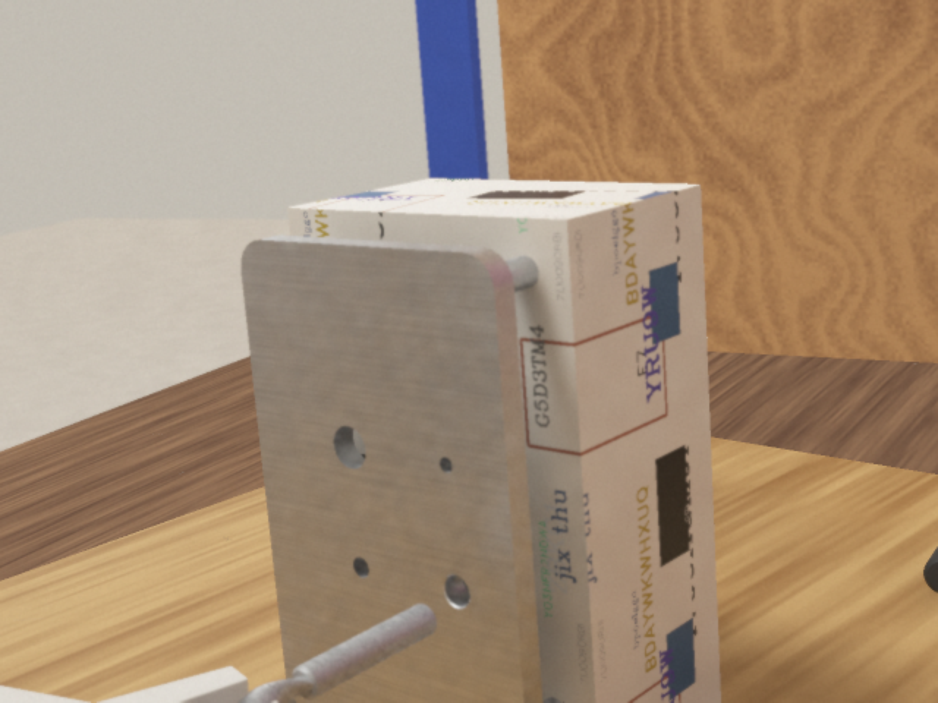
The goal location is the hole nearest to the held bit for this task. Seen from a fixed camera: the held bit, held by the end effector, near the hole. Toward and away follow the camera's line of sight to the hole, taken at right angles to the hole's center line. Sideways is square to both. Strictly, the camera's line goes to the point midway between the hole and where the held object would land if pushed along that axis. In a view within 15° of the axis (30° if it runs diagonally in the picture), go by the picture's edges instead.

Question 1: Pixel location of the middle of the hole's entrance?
(456, 591)
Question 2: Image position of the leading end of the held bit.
(426, 618)
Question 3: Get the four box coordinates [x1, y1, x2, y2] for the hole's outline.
[443, 575, 469, 607]
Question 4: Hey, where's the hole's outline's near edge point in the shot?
(466, 586)
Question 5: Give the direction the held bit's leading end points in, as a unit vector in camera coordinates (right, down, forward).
[0.63, -0.21, 0.75]
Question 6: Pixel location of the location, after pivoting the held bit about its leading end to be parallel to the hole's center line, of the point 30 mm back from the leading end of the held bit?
(277, 696)
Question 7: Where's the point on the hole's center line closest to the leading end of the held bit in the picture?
(411, 614)
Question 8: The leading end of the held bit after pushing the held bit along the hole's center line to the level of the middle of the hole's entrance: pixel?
(470, 594)
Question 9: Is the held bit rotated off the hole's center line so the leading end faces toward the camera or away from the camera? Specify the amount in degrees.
away, 1°
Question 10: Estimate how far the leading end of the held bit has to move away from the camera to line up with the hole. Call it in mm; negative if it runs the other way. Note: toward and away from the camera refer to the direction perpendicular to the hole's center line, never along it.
2.6
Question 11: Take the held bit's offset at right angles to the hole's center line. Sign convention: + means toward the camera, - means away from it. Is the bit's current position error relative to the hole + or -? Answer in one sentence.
The error is +.
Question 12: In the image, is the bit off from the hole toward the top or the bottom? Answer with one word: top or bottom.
bottom
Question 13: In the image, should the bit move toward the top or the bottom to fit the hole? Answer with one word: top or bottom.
top
